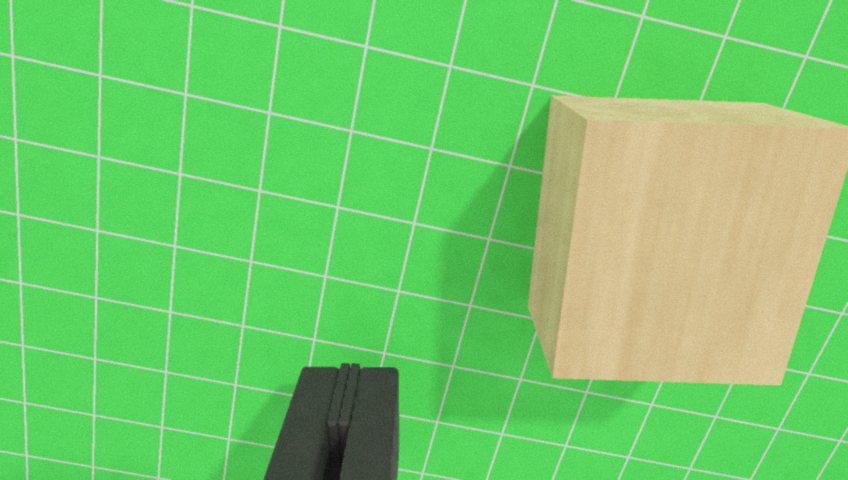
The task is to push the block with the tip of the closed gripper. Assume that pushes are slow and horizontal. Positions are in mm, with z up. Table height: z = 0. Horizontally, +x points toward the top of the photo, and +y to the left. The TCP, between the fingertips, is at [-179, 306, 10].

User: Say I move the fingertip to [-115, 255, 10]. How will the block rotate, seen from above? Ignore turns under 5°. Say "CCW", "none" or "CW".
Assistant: CW

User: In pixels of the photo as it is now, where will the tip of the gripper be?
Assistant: [615, 122]
